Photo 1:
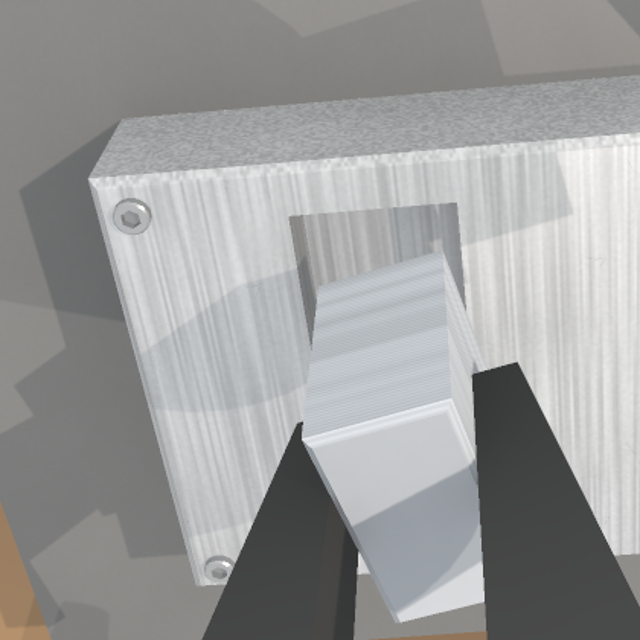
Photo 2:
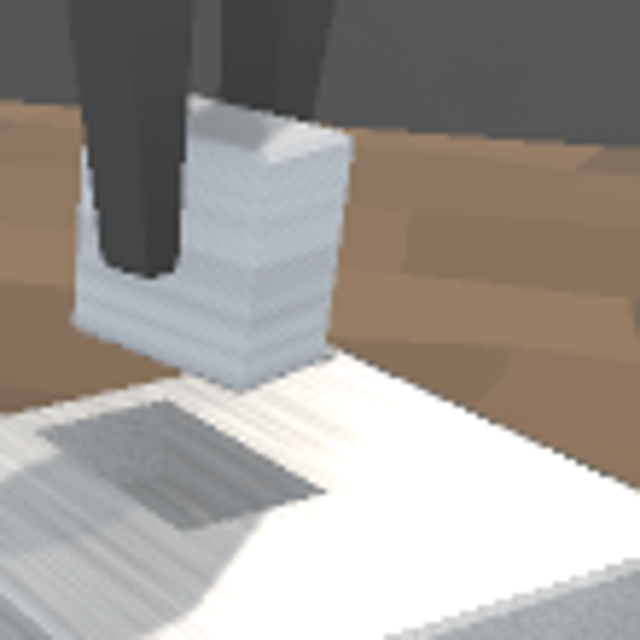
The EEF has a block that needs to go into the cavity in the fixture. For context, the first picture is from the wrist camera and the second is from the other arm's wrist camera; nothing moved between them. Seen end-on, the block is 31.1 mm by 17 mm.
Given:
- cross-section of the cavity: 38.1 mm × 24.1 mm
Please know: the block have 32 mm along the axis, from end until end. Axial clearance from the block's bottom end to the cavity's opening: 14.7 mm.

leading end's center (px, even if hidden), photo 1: (418, 354)
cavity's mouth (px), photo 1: (386, 321)
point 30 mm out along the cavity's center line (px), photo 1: (381, 451)
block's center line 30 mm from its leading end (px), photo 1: (421, 512)
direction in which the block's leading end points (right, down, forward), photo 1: [-0.03, -0.52, 0.85]
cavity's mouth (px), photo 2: (174, 460)
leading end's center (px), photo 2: (194, 348)
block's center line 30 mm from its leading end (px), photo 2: (214, 134)
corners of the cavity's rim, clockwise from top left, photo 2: (32, 430), (167, 398), (329, 492), (182, 532)
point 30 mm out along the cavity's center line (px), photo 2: (186, 255)
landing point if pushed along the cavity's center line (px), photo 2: (188, 443)
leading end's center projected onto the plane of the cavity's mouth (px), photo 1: (418, 297)
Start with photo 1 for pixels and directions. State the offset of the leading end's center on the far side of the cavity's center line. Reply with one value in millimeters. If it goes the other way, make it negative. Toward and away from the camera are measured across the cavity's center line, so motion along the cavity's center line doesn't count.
-4.3
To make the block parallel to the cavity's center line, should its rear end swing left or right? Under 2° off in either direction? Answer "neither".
neither
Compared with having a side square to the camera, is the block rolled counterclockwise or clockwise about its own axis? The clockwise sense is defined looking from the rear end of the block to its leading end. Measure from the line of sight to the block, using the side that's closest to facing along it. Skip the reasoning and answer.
counterclockwise
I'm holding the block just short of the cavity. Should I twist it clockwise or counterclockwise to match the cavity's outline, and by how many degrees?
Clockwise, 13 degrees.
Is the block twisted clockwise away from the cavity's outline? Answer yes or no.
No
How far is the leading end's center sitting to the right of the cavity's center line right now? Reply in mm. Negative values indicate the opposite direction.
4.6
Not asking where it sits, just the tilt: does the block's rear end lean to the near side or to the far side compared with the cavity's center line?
far side
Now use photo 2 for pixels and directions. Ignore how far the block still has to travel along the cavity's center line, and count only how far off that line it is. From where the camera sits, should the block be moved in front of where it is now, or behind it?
in front
